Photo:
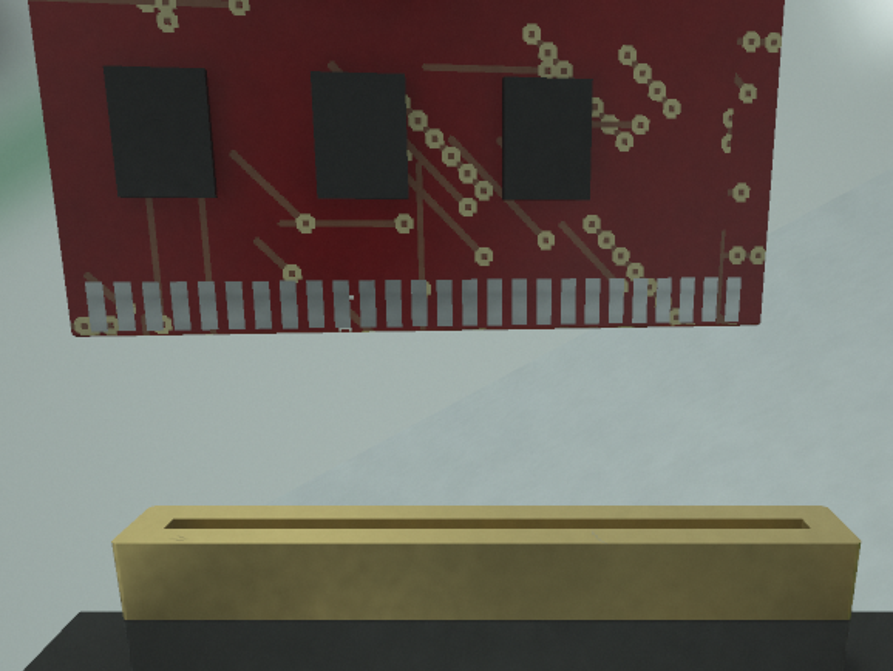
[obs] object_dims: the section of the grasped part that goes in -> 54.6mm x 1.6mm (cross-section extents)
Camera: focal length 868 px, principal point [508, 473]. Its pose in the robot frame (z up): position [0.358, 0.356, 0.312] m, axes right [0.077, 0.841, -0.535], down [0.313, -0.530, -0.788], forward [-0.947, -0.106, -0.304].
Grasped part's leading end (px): [435, 330]
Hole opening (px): [487, 523]
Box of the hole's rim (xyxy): [164, 518, 809, 528]
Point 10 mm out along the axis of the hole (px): [486, 411]
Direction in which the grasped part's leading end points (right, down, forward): [0.00, 0.96, 0.26]
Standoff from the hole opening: 16.8 mm
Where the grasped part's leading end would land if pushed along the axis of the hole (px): [440, 524]
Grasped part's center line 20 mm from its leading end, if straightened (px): [428, 56]
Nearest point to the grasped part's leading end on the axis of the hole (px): [485, 329]

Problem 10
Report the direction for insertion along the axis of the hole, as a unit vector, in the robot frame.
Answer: [0.00, -0.54, -0.84]

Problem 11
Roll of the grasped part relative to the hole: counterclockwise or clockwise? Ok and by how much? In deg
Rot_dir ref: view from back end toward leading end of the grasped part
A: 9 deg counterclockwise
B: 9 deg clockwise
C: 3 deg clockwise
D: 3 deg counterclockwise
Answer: A

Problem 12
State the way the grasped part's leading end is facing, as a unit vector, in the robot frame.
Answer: [0.05, -0.54, -0.84]

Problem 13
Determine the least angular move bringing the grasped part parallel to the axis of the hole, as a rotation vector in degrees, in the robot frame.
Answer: [0, 3, -2]

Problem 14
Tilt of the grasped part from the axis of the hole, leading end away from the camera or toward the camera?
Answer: Toward

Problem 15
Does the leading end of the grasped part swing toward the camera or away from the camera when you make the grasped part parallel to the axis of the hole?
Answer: Away
